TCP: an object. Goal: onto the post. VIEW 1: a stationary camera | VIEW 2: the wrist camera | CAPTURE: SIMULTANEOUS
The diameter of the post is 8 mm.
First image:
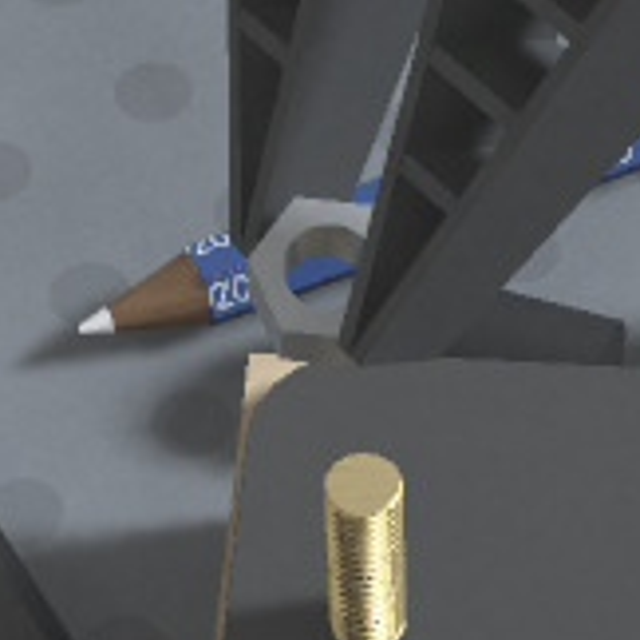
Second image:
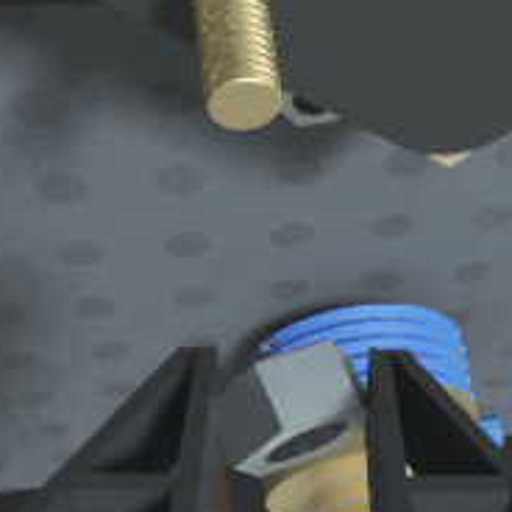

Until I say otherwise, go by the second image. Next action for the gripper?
Tilt the object's tail end 15° left and 7° to the near side, pivoting on its leading end. Move the object 3.1 mm to the near side. Then guide it straight on.
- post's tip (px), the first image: (363, 483)
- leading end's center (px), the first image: (326, 299)
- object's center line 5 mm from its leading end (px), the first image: (329, 276)
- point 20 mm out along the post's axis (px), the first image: (358, 352)
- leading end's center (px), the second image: (278, 377)
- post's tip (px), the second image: (244, 106)
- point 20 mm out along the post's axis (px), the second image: (268, 273)
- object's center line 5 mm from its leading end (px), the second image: (299, 425)
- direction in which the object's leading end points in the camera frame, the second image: [-0.40, -0.88, 0.26]
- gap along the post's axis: 29.4 mm
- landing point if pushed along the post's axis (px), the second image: (243, 126)
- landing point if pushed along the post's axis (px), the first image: (335, 497)
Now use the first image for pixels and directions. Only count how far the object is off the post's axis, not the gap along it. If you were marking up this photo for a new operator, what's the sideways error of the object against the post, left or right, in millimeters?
Left, 2.7 mm
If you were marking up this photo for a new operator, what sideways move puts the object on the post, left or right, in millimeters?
Right, 2.7 mm
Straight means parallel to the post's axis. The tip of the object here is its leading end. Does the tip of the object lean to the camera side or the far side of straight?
It leans to the far side, by 16°.
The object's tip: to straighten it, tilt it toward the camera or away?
Toward, by 16°.
